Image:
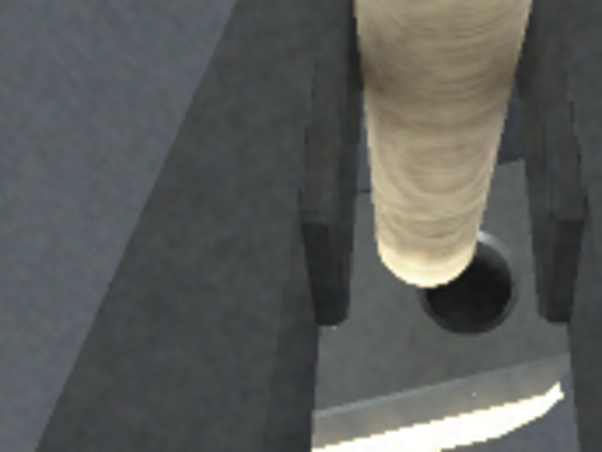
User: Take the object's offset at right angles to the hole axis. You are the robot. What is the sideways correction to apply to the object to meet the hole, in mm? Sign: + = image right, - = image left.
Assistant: +6.2 mm
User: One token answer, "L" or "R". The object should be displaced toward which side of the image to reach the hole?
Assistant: R
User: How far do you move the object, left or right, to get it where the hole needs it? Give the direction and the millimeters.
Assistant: 6.2 mm right
